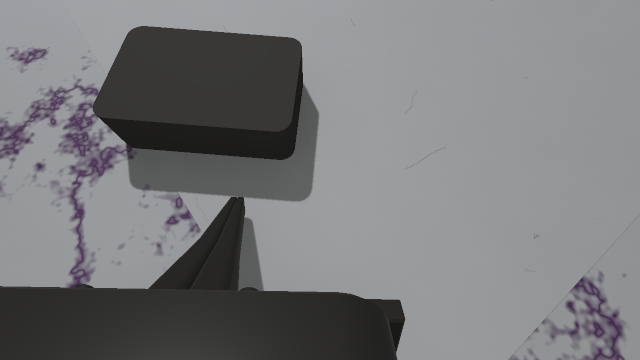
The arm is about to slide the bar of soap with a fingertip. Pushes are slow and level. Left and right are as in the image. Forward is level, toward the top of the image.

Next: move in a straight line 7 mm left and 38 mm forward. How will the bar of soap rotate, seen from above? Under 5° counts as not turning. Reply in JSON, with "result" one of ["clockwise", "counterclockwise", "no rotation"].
{"result": "counterclockwise"}
